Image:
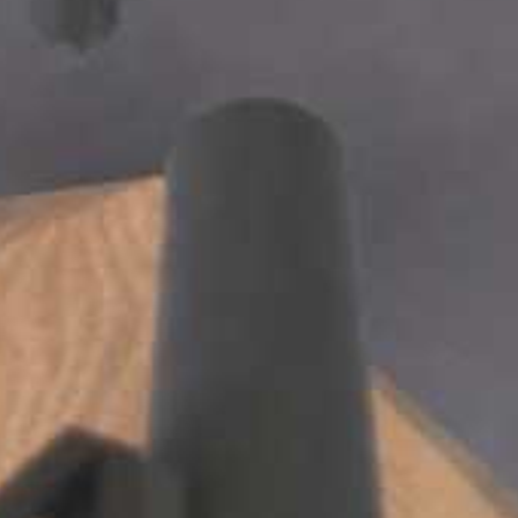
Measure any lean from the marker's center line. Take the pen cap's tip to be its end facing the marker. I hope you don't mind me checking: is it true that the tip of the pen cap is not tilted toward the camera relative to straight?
Yes

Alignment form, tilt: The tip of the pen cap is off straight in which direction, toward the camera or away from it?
The tip is off straight by 2° away from the camera.

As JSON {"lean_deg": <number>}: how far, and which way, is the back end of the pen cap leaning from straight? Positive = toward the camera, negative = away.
{"lean_deg": 2}

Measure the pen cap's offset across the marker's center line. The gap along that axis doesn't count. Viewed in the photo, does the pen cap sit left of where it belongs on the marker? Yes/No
No

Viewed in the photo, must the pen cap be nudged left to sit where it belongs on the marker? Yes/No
Yes

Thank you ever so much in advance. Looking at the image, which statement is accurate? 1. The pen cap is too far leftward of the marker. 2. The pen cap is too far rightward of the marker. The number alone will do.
2

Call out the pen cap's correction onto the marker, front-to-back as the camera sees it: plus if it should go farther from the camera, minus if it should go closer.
-7.0 mm

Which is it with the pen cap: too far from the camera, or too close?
Too far from the camera, 7.0 mm.
